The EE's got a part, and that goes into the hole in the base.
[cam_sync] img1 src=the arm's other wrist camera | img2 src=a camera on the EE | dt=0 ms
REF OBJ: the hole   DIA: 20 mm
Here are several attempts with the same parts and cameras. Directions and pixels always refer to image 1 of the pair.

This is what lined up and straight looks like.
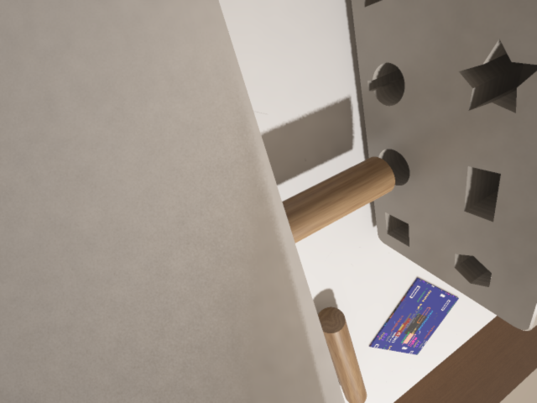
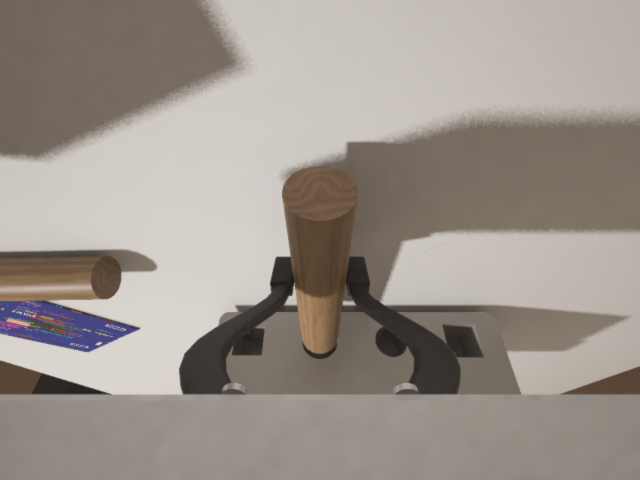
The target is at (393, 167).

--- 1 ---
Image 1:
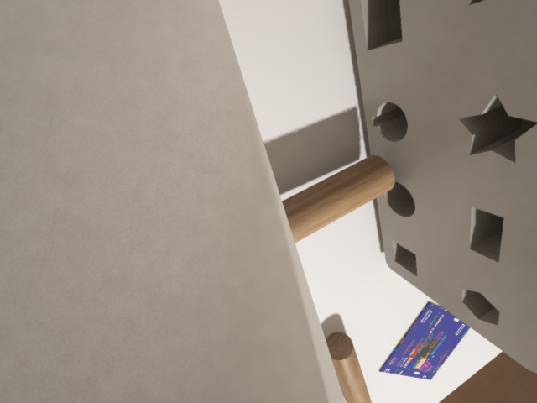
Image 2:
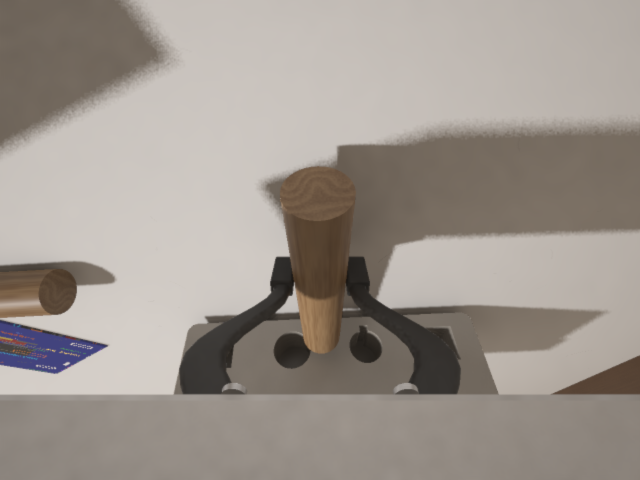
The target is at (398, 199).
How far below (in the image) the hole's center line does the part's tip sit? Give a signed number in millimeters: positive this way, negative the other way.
-15.9

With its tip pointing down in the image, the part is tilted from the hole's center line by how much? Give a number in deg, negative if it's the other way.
-1.8

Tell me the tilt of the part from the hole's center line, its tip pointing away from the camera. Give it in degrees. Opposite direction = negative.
1.2

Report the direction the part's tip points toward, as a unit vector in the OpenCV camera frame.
[0.87, -0.44, 0.22]

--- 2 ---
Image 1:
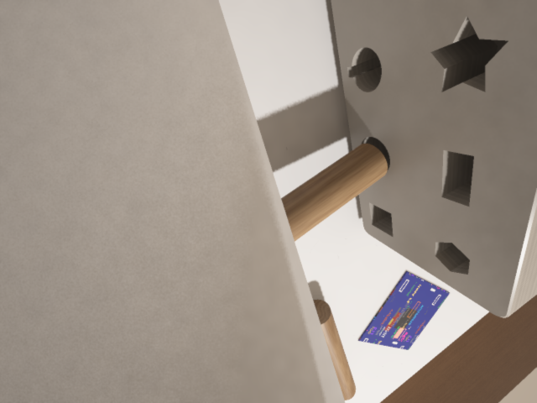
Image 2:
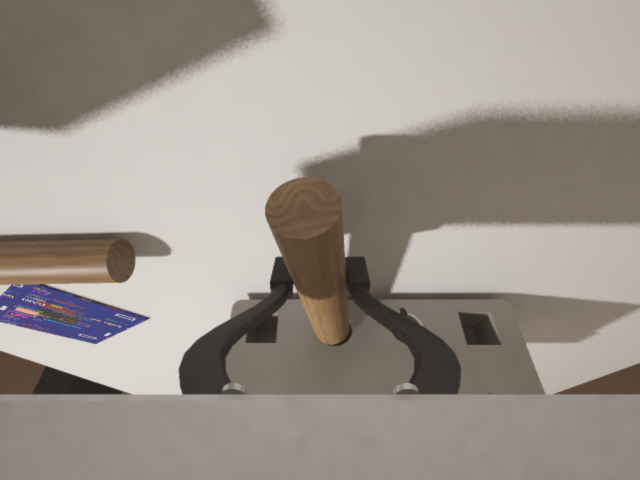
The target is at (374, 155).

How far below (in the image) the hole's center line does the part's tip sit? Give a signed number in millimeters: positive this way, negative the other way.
1.5

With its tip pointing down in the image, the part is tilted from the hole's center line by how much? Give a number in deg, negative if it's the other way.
-7.4

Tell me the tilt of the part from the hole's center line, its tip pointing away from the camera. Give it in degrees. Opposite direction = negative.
1.3

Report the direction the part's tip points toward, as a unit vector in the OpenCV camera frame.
[0.81, -0.54, 0.25]

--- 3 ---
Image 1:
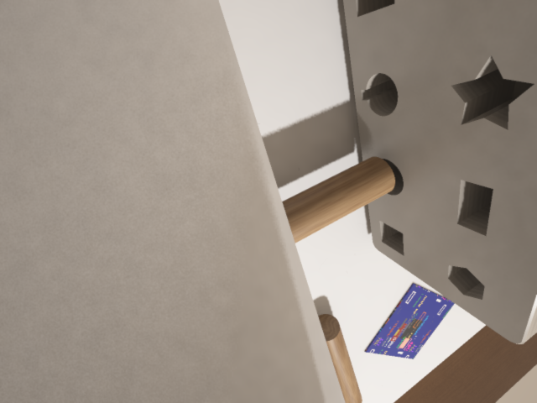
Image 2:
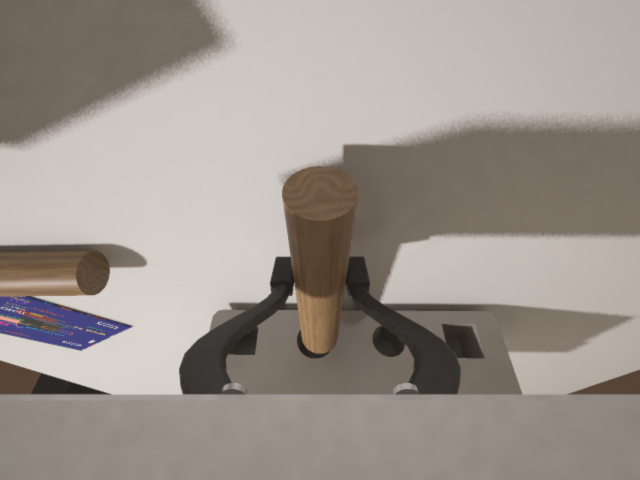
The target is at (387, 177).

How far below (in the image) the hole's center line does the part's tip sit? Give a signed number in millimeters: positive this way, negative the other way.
-2.8

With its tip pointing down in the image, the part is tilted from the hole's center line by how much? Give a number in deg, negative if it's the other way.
0.0

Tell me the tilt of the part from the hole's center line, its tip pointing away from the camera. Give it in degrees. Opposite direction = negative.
0.0

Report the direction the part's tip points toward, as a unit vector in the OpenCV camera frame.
[0.87, -0.43, 0.22]

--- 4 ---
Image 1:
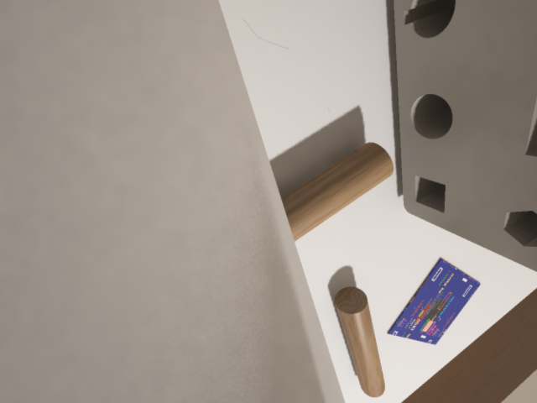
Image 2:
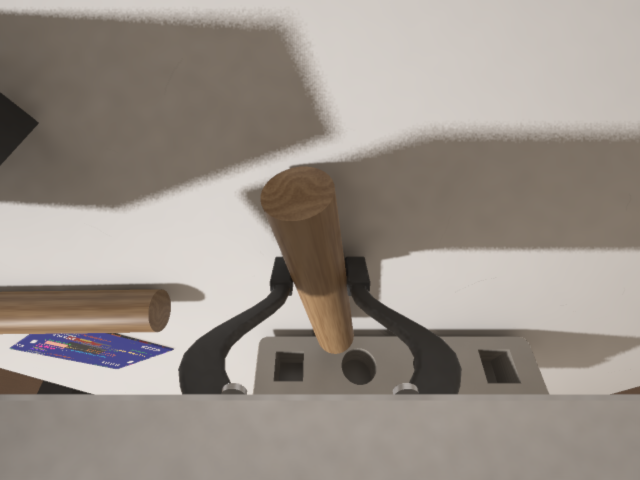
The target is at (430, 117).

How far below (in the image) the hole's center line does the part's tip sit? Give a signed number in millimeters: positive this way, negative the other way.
6.9

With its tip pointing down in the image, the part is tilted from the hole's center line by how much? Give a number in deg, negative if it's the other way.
-6.4

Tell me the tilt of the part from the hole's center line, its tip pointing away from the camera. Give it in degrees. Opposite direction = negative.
-4.0

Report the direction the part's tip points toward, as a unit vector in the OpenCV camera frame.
[0.83, -0.53, 0.16]

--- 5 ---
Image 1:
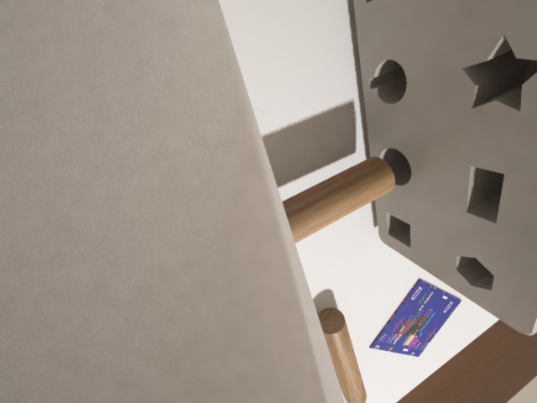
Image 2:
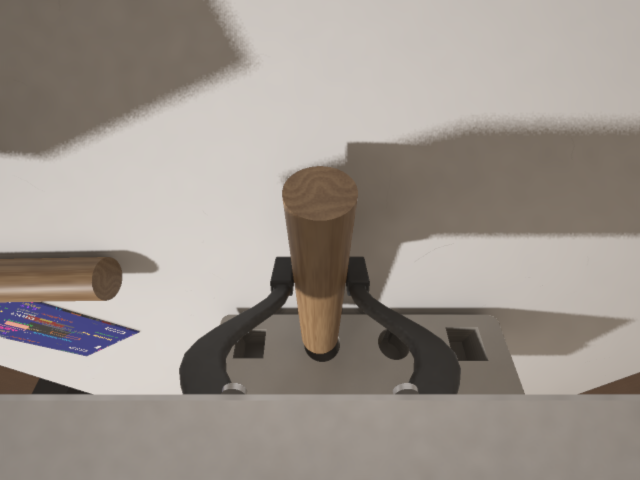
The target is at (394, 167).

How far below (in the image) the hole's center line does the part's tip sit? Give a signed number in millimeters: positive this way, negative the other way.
0.0

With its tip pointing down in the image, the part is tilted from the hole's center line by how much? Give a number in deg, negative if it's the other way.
-0.6

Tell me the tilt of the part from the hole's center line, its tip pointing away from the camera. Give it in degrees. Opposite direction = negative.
0.7

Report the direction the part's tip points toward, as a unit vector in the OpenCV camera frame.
[0.87, -0.43, 0.22]
